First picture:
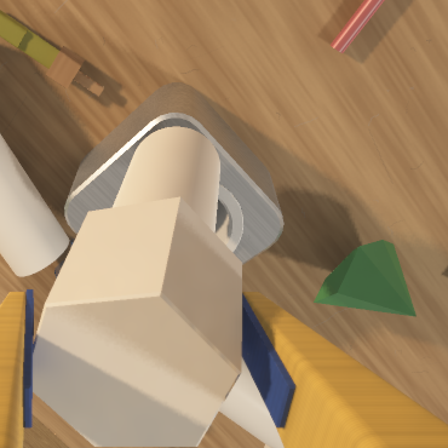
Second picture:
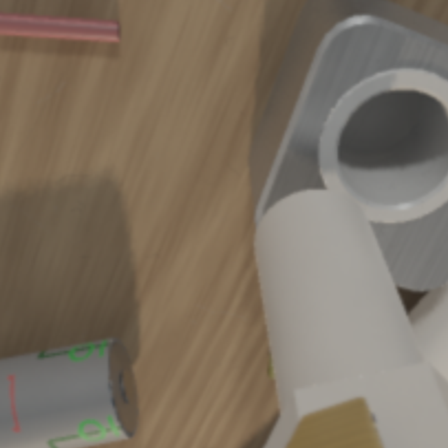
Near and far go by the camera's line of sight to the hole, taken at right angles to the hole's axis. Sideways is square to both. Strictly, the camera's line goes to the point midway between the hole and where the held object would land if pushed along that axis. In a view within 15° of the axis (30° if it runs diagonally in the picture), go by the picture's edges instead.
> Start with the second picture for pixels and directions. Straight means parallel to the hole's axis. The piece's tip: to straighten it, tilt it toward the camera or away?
Away, by 5°.
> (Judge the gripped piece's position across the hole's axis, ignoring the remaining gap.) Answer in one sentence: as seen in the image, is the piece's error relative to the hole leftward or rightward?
Its error is leftward.
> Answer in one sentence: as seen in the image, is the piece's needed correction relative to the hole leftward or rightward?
Its needed correction is rightward.
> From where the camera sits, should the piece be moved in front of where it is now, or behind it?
in front
